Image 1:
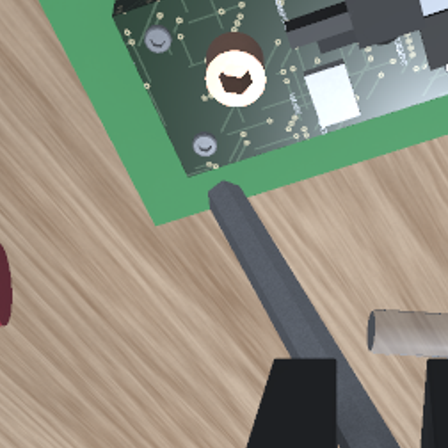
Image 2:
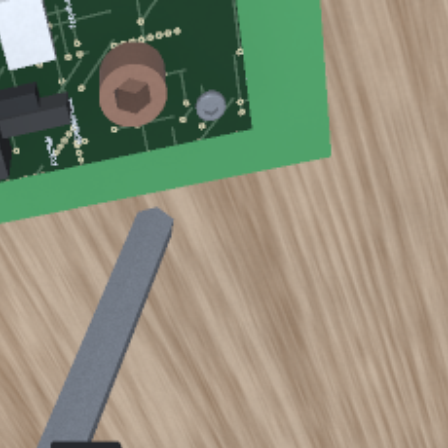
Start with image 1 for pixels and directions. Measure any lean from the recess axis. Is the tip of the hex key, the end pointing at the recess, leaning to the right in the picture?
No
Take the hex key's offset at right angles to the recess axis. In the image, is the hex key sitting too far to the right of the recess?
No
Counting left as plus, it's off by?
2.2 mm
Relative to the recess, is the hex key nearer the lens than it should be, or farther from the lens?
Farther
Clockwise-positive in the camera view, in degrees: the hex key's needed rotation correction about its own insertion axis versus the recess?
-17°
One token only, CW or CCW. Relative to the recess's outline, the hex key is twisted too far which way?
CW
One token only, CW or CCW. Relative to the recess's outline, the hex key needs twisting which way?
CCW
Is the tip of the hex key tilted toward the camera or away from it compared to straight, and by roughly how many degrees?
Away from the camera, 5°
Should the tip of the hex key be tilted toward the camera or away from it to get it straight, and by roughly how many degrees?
Toward the camera, 5°
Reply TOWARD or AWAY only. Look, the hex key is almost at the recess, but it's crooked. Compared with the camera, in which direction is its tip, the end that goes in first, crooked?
AWAY
